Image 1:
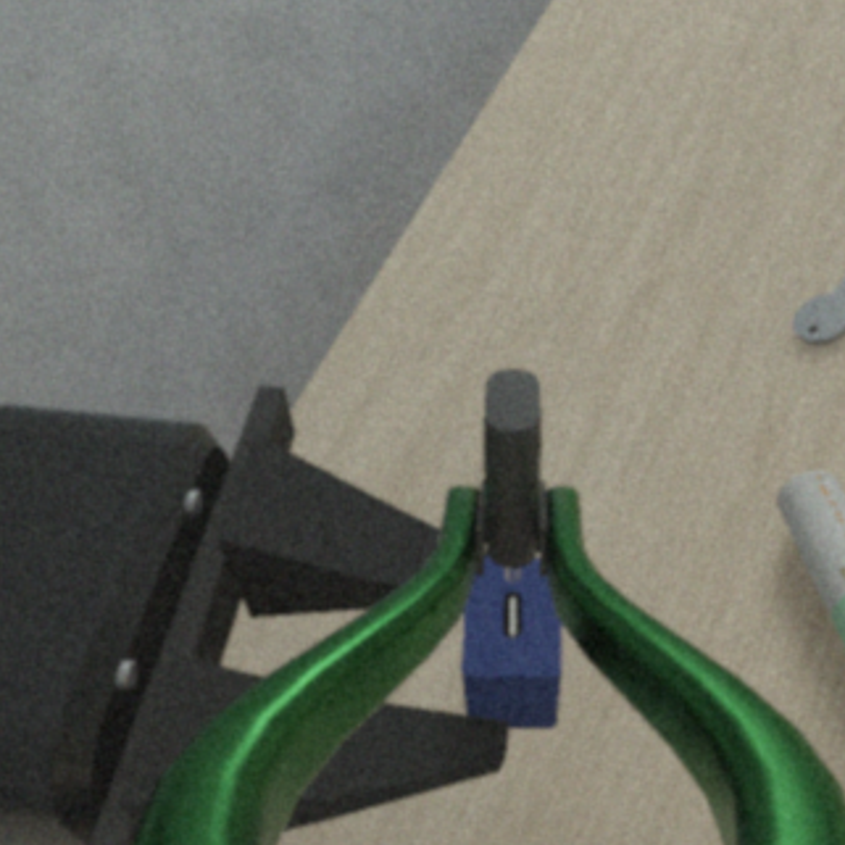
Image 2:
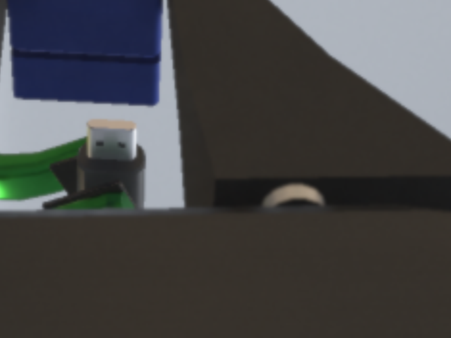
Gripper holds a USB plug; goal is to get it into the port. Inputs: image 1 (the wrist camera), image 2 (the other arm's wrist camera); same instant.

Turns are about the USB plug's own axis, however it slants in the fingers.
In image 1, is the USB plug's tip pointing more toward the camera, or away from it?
Away
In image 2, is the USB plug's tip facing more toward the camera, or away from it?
Toward
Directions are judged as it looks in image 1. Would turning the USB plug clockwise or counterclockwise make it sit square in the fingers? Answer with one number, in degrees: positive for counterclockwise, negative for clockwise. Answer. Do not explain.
0.0
